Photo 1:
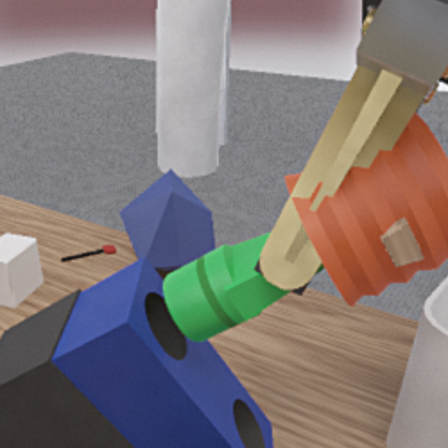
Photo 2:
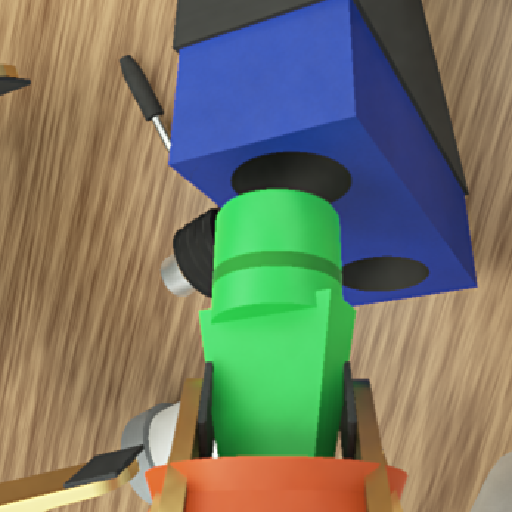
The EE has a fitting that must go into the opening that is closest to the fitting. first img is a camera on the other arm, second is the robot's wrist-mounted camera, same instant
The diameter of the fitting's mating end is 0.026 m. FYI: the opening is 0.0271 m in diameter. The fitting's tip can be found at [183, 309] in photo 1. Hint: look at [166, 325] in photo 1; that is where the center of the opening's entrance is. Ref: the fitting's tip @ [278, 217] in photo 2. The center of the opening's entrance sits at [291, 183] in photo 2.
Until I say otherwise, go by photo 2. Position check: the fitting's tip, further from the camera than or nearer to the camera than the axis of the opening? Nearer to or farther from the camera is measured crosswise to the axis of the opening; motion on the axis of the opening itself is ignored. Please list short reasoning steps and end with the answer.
Photo 2: tip at [278, 217], opening at [291, 183]
Photo 1: tip at [183, 309], opening at [166, 325]
Let g be the gap along the axis, d the offset away from photo 2's camera, and s the offset to the right in photo 2
s ≈ -2.9 mm
In photo 2 it looks 7.2 mm out along the axis: 0.87 g + 0.48 d = 7.2
In photo 1 it looks -2.5 mm across the axis (down is positive): 1.0 d - 0.05 s = -2.5
Solving: g = 9.7 mm, d = -2.6 mm
Answer: nearer
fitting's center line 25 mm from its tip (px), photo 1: [246, 277]
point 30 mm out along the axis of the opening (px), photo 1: [239, 289]
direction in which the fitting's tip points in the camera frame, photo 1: [-0.83, 0.42, 0.36]
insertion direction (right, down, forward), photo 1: [-0.83, 0.42, 0.36]
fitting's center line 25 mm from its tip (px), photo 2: [277, 332]
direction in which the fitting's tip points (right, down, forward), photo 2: [0.00, -0.86, 0.51]
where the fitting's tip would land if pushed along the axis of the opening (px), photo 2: [278, 177]
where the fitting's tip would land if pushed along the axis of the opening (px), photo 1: [160, 320]
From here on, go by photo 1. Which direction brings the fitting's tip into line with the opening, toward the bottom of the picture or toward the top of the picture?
down
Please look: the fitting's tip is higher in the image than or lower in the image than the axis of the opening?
higher
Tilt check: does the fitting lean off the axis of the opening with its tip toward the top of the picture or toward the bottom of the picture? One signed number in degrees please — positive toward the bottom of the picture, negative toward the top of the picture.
0
